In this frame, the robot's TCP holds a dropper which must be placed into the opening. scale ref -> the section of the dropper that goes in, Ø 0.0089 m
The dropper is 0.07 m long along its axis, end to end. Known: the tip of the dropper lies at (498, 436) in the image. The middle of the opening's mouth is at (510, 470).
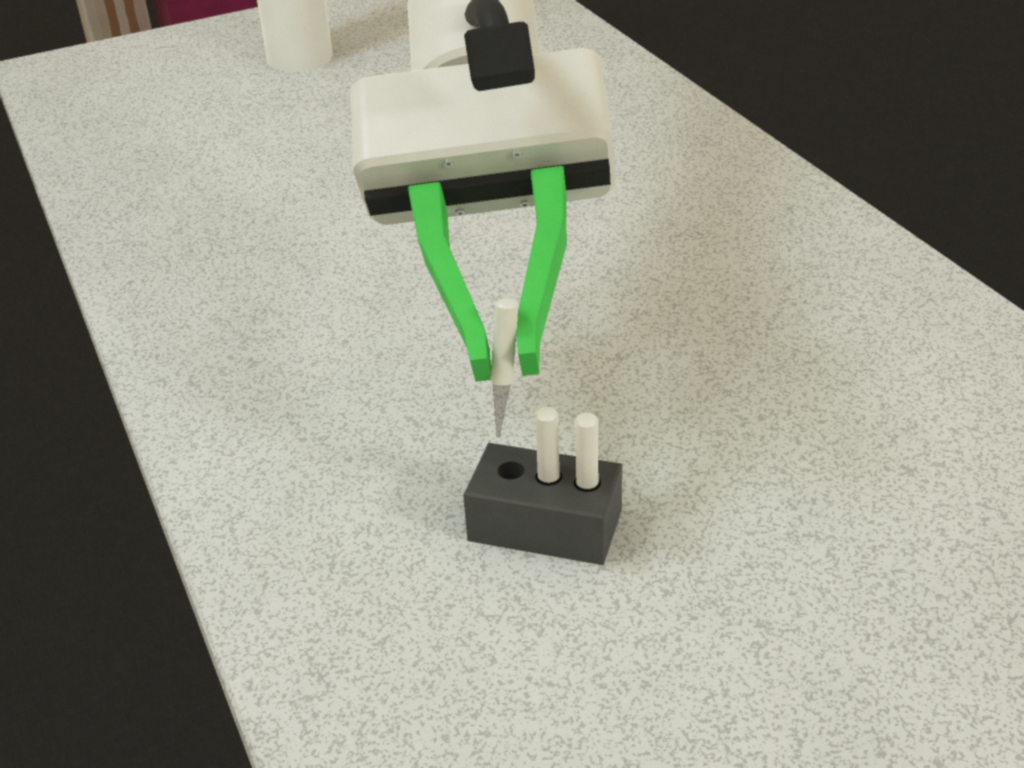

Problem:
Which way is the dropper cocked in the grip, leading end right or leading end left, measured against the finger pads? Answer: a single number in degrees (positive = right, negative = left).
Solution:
-11

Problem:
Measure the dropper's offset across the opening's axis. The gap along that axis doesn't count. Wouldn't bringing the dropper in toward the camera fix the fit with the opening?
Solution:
No

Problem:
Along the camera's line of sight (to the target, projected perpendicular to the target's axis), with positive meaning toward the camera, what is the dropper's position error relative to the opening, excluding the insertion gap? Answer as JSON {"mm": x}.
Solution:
{"mm": 2}

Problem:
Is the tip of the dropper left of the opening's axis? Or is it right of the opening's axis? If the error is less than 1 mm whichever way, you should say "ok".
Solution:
Left

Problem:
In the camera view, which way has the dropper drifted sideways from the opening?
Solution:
To the left

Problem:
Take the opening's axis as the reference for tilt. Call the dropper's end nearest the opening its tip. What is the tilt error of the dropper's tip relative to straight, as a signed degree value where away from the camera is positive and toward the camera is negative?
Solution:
-13°

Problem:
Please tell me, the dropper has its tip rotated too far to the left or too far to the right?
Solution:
Too far to the left.
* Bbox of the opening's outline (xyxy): [497, 461, 524, 479]
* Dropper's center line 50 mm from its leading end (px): (504, 341)
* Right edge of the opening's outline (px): (524, 469)
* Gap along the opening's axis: 0.024 m
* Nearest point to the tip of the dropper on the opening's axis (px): (508, 432)
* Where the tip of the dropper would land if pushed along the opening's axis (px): (500, 474)
